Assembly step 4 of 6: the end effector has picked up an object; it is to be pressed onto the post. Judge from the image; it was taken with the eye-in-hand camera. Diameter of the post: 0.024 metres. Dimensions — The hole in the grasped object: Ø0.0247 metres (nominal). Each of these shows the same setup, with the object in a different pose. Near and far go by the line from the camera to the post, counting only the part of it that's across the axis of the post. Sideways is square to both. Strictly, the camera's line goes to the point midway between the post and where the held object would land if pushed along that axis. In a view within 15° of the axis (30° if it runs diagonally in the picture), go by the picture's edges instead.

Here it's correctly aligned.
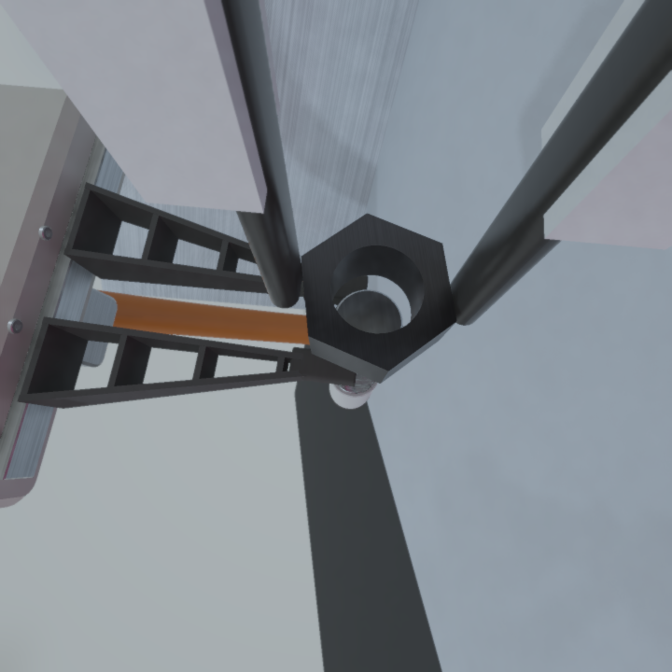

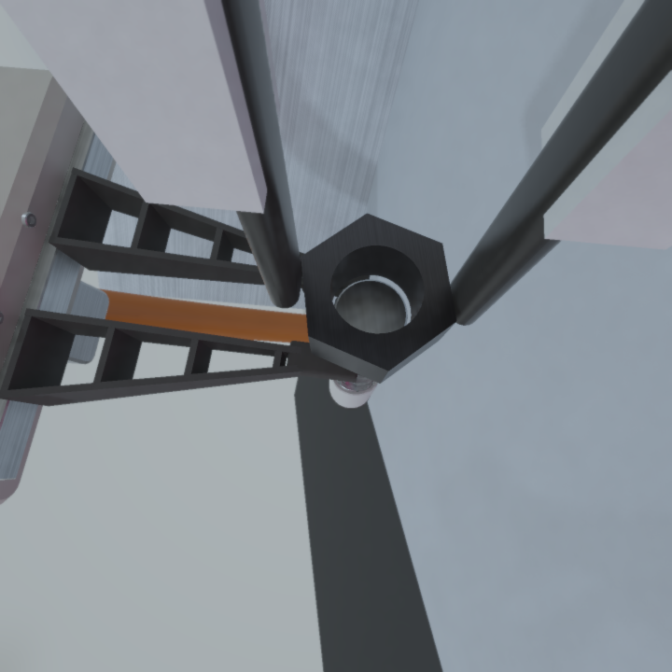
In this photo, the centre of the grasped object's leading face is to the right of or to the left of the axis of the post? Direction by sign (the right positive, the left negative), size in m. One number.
-0.0001
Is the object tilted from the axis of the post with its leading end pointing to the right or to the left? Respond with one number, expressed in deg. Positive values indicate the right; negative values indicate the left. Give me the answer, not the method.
0
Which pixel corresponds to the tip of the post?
(370, 313)
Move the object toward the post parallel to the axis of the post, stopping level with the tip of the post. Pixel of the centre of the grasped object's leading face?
(370, 313)

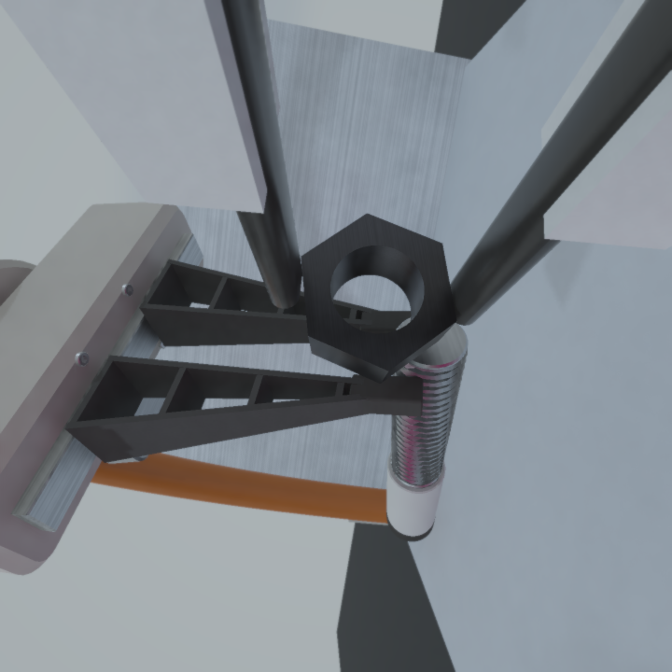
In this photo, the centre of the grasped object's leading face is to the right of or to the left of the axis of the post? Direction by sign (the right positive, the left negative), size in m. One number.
-0.0188
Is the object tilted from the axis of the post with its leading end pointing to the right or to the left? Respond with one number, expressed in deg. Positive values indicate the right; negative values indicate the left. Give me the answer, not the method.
-8
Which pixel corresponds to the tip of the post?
(430, 338)
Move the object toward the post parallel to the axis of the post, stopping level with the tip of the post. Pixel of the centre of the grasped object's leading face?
(371, 334)

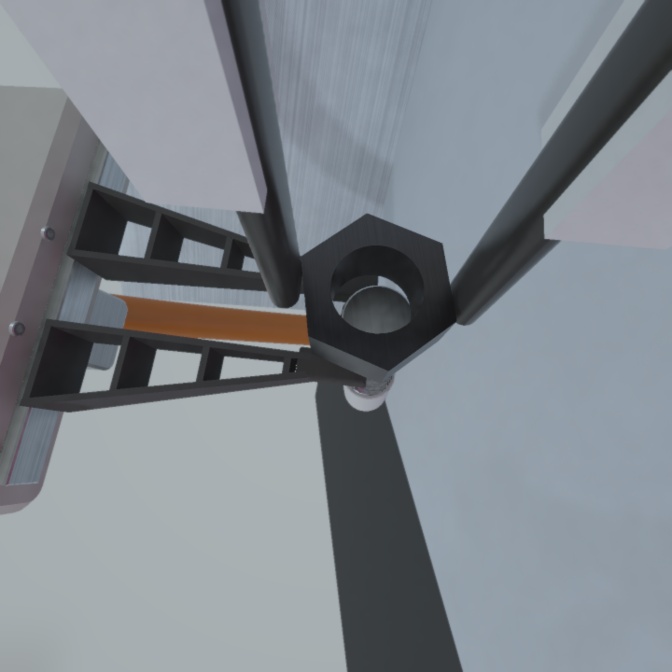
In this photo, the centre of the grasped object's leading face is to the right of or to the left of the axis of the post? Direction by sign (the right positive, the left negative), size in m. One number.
-0.0025
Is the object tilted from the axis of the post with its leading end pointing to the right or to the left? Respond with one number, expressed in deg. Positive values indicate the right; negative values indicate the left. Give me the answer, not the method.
-3
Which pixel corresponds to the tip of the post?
(378, 319)
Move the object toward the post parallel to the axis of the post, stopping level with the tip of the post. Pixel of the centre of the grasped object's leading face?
(370, 314)

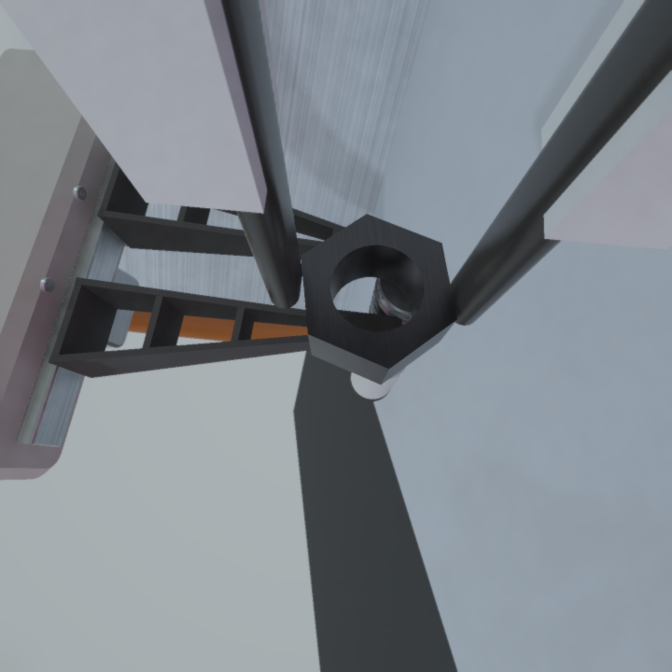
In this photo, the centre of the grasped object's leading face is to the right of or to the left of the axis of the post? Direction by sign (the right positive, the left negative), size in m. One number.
-0.0092
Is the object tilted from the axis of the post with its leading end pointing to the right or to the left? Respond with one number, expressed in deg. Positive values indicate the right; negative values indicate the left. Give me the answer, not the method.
0
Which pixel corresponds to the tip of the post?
(414, 280)
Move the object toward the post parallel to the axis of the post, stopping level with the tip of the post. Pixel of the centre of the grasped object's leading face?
(370, 315)

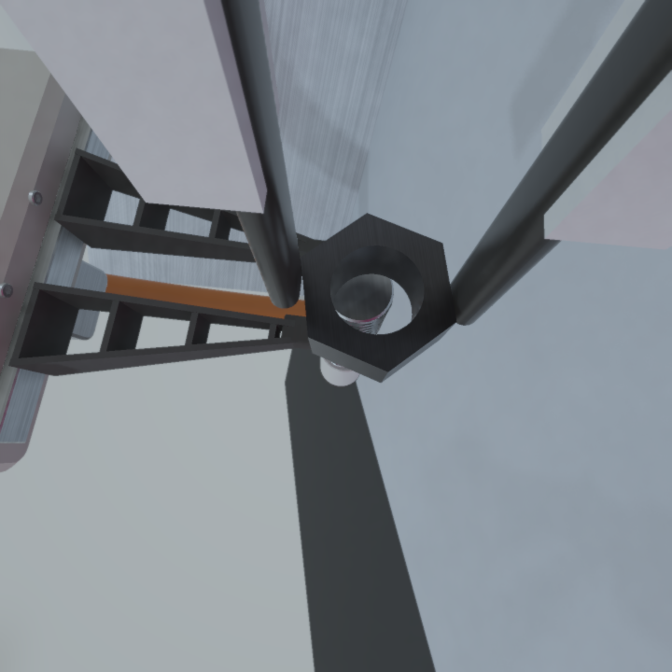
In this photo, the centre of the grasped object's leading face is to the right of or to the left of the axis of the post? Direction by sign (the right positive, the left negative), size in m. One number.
+0.0057
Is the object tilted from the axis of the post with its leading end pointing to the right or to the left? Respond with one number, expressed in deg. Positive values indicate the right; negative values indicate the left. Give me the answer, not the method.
+2
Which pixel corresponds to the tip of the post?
(359, 288)
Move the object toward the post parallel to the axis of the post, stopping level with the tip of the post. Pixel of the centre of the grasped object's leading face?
(368, 319)

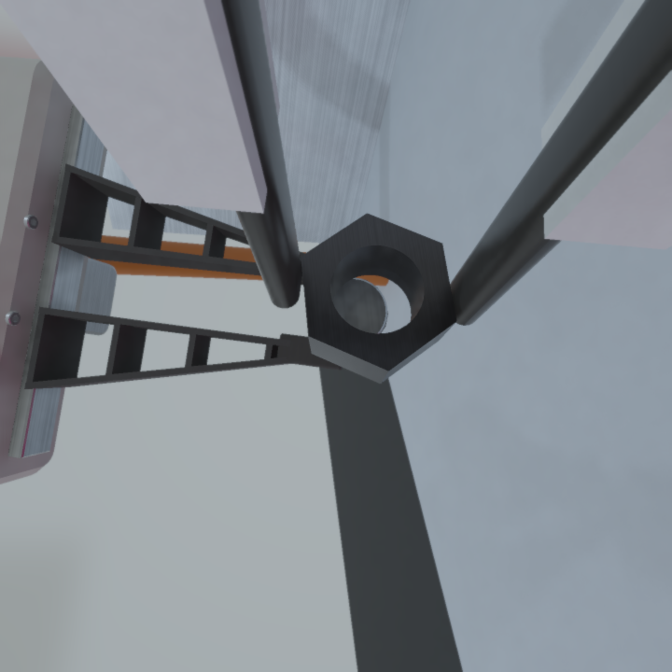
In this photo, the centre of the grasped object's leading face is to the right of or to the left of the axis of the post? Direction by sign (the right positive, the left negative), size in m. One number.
+0.0055
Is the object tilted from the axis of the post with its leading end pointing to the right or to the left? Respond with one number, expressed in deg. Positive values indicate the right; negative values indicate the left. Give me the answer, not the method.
-2
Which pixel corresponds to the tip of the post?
(352, 311)
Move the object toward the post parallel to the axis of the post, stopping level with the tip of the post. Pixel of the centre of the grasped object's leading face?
(369, 316)

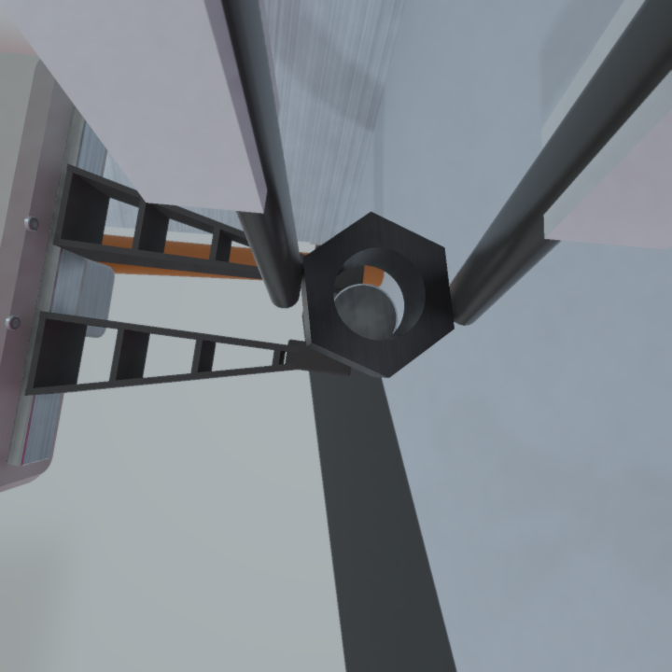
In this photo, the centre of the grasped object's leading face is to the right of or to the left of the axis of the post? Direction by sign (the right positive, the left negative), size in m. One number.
+0.0003
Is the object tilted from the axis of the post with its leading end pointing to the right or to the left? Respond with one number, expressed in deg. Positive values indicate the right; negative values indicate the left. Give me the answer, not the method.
-8
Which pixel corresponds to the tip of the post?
(362, 318)
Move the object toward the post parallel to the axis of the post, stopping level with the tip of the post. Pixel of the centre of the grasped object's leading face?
(363, 309)
